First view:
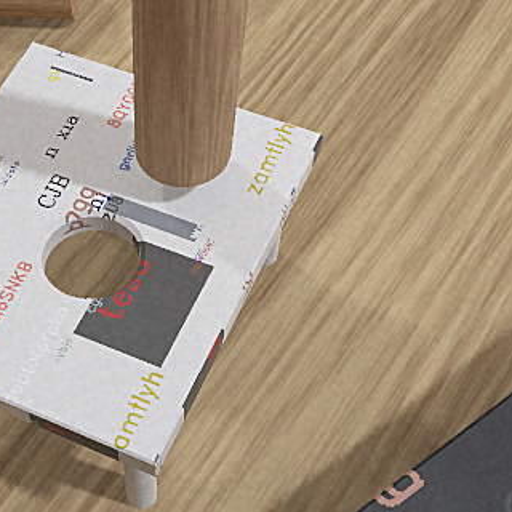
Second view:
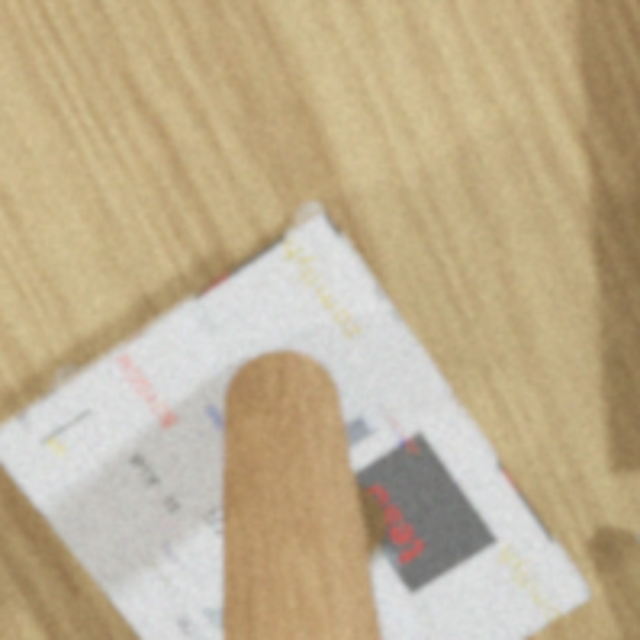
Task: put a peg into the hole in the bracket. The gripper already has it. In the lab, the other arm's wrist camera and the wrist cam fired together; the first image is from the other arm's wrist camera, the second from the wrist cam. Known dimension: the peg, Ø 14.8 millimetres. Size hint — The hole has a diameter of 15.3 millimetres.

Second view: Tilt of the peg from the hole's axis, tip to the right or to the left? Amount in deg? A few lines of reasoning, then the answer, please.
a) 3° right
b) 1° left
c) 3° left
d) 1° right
Tip at [282, 405]
50 mm back along its center line: [296, 570]
If it were straight, that would be at [274, 568]
The difference has a component of 21.8 px to the right
At about 10.06 px/mm, that's 21.8 / 10.06 = 2.2 mm
Its back end leans asin(2.2 / 50) = 3° that way, so its tip points to the left
Answer: c

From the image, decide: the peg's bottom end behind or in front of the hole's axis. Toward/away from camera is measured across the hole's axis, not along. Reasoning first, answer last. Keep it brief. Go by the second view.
The second view: tip at [282, 405], hole at [329, 534]
The first view: tip at [183, 147], hole at [90, 253]
Let g be the gap along the axis, d the offset away from the second view's camera, and s the offset to the right in the second view
s ≈ -6.2 mm
In the second view it looks -16.3 mm out along the axis: 0.39 g + 0.92 d + 0.03 s = -16.3
In the first view it looks 14.2 mm out along the axis: 0.59 g - 0.31 d - 0.75 s = 14.2
Solving: g = 5.7 mm, d = -19.9 mm
Answer: in front
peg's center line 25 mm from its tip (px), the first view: [188, 22]
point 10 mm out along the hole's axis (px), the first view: [85, 212]
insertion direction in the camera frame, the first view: [0.06, 0.44, 0.89]
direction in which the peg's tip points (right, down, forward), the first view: [0.04, 0.41, 0.91]
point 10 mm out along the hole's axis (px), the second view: [330, 565]
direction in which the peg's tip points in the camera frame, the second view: [-0.04, -0.35, 0.94]
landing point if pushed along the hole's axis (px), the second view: [282, 390]
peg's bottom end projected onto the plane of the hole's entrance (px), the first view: [182, 172]
